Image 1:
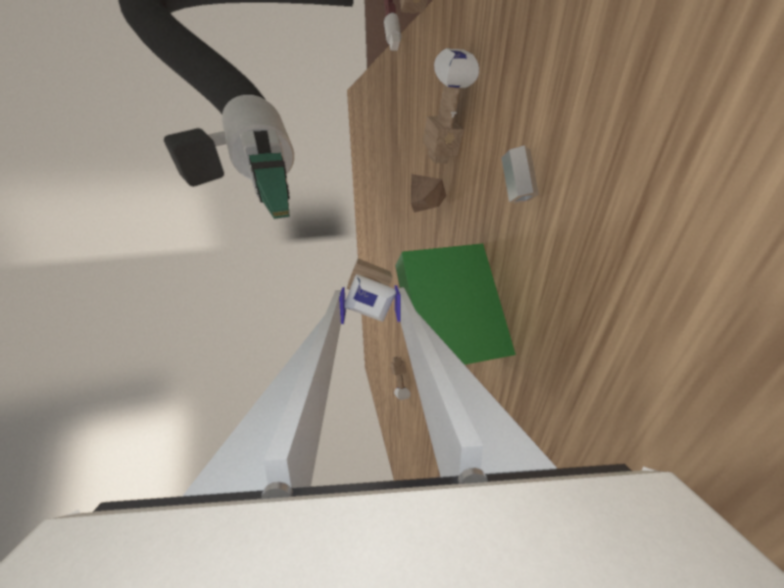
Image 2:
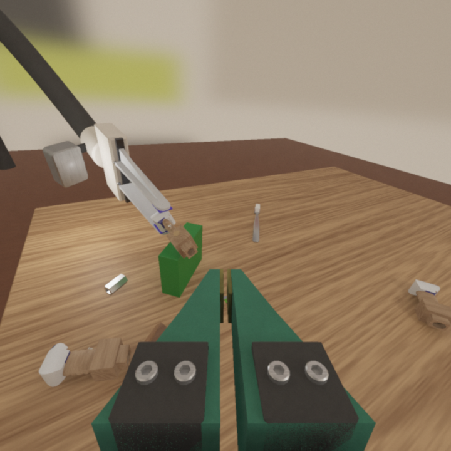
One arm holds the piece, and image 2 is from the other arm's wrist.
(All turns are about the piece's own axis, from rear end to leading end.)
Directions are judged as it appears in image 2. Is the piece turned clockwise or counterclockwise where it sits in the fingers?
counterclockwise
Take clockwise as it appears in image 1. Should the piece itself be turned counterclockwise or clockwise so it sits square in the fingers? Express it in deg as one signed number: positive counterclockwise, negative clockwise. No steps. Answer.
+24
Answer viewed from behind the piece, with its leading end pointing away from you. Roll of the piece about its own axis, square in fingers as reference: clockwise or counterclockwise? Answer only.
clockwise
